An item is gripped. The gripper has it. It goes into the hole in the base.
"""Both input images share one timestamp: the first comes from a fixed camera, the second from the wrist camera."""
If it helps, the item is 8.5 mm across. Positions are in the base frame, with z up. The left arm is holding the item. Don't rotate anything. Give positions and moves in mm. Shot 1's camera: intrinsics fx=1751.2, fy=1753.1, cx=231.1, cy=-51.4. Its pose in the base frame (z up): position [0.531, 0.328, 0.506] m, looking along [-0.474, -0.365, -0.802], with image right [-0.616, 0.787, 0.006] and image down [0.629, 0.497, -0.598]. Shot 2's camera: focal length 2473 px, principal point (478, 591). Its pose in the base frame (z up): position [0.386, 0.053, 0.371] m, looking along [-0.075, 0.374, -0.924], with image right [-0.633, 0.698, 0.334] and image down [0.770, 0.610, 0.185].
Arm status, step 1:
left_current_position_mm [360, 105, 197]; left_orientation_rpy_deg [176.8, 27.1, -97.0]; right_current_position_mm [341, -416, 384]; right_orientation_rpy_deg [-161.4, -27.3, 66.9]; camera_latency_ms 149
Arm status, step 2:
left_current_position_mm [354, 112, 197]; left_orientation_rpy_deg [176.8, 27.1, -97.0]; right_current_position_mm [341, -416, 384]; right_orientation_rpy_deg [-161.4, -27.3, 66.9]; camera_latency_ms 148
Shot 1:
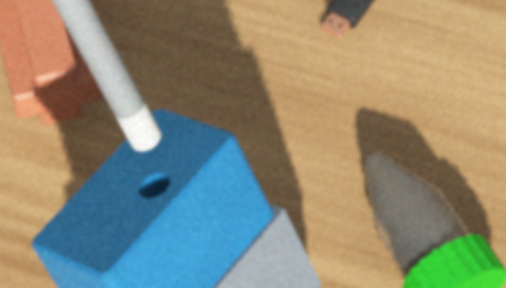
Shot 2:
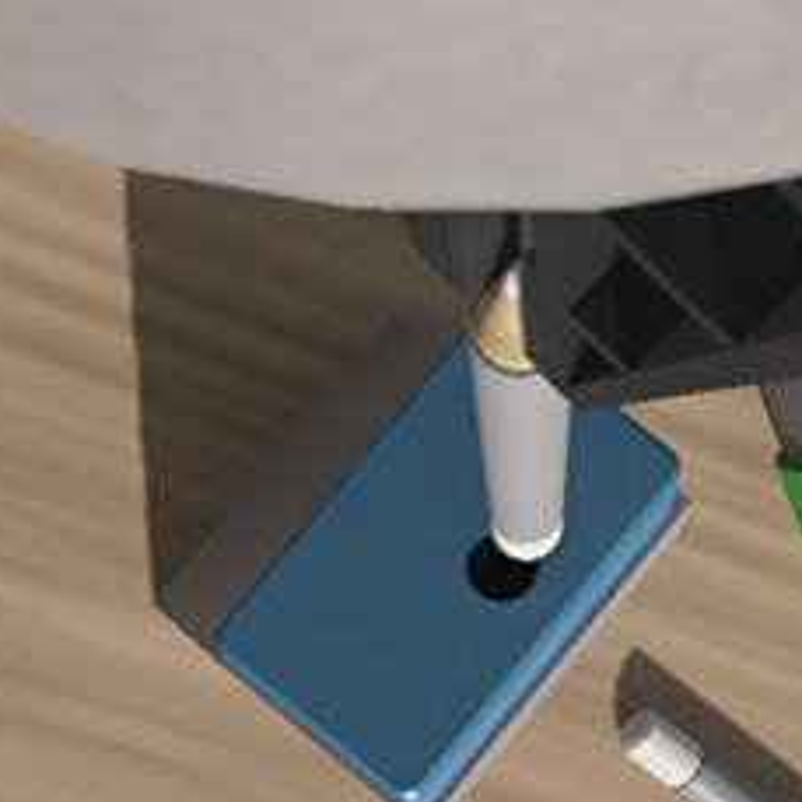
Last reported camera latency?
148 ms
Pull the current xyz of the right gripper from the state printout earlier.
[341, -416, 384]
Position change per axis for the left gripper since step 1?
[-6, 7, 0]
